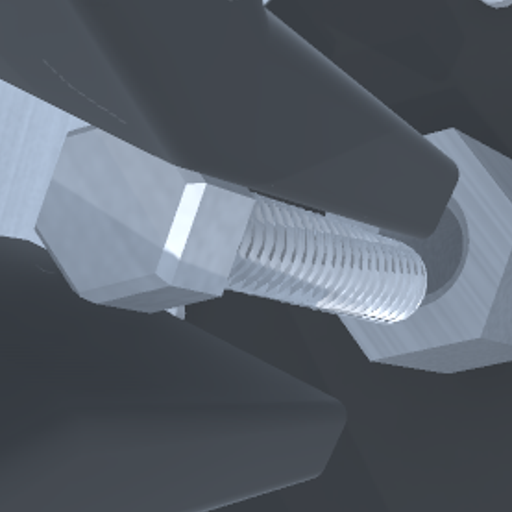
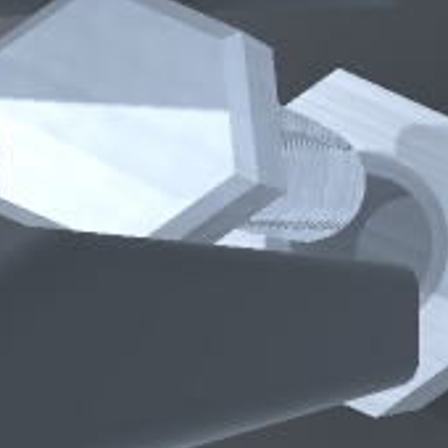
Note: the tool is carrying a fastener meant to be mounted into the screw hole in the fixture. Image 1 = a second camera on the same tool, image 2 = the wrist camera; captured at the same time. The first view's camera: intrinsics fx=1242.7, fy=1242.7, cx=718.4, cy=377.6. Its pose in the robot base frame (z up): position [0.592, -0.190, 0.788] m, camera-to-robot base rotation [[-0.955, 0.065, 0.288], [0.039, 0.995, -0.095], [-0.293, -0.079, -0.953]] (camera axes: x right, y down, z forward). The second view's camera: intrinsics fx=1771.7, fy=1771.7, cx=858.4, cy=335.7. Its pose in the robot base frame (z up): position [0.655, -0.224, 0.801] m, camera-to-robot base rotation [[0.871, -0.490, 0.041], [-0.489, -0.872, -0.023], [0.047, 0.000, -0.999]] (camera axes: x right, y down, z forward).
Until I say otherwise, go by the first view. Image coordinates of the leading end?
(392, 283)
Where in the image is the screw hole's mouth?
(411, 244)
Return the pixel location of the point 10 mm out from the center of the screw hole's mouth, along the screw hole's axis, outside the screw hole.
(330, 216)
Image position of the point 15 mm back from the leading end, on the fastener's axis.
(254, 244)
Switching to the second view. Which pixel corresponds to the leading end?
(307, 182)
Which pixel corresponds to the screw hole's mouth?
(357, 243)
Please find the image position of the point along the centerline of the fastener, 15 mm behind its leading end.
(212, 151)
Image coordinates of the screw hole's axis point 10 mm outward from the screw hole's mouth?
(305, 231)
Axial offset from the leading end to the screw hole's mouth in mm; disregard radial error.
2.9 mm
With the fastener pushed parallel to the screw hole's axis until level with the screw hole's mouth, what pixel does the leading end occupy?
(322, 187)
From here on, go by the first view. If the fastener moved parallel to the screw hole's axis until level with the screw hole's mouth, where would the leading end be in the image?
(413, 289)
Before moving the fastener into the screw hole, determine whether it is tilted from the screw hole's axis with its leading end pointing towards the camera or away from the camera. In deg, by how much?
0.0°
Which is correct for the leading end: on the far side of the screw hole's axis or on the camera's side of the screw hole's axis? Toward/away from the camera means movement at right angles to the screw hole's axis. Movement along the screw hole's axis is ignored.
camera's side
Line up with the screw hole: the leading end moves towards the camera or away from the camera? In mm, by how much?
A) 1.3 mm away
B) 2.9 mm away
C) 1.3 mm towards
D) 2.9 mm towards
A
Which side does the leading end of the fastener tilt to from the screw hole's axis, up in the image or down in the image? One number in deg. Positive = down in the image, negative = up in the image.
0.0
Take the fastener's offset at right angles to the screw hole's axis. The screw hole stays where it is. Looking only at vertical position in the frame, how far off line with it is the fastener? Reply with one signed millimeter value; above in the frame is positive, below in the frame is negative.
-3.1 mm
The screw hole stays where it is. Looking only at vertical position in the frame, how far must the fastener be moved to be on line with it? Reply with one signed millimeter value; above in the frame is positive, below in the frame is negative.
+3.1 mm
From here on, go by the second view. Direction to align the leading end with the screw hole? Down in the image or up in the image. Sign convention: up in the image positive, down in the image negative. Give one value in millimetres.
-2.8
